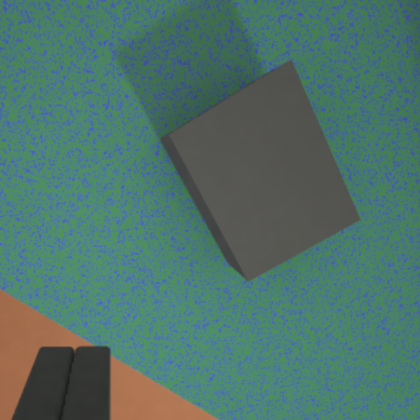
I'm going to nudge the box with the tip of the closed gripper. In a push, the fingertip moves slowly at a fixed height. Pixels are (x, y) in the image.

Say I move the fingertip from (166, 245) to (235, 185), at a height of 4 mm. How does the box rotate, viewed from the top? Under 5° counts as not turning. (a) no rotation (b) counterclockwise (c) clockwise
a
